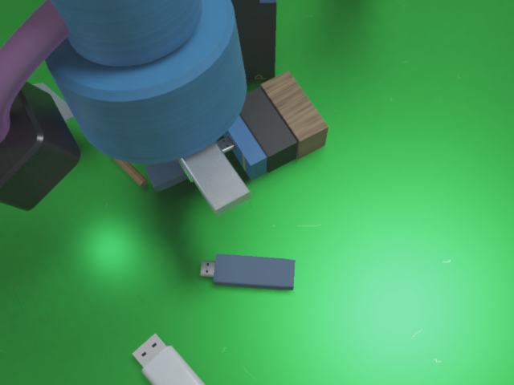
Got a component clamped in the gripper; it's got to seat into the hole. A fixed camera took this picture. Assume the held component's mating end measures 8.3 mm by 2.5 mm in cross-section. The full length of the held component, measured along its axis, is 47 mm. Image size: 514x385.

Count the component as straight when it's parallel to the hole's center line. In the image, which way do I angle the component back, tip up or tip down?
Tip up
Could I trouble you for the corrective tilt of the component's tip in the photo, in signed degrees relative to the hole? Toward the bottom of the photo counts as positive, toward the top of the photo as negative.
-2°
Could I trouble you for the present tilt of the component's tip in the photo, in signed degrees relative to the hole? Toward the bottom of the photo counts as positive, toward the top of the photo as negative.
+2°
